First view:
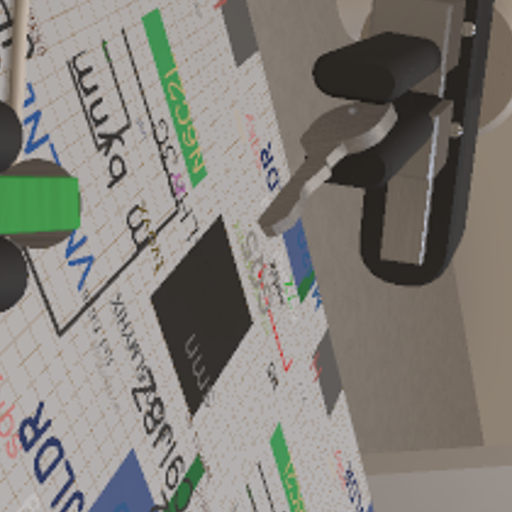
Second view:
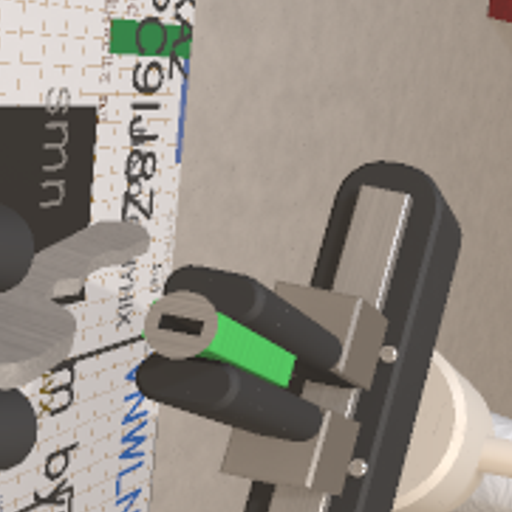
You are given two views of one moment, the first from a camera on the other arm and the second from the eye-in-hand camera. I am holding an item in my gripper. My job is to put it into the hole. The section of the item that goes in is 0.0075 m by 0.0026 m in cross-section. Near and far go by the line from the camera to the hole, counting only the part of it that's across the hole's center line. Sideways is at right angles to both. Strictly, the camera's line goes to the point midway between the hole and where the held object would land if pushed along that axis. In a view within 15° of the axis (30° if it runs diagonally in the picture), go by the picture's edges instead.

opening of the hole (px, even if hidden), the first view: x=37, y=203
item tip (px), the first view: x=269, y=231
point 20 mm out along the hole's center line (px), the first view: x=123, y=201
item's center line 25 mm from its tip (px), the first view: x=320, y=165
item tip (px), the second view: x=135, y=231
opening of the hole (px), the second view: x=181, y=324
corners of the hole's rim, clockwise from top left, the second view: x=162, y=312, x=204, y=321, x=200, y=336, x=157, y=328
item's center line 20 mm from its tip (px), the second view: x=64, y=271
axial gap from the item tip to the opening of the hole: 48 mm
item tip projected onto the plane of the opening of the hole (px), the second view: x=249, y=303
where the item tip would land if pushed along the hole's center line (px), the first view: x=111, y=247

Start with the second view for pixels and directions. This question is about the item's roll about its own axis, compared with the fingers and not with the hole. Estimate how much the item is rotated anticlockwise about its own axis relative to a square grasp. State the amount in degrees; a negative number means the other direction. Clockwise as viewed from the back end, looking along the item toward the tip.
-22

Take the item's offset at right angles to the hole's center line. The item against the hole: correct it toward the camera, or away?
away

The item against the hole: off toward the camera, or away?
toward the camera

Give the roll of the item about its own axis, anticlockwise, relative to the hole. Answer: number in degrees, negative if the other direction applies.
-10

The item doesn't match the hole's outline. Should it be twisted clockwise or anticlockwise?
anticlockwise

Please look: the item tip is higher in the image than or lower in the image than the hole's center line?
higher

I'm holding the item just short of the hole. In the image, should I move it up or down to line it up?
down
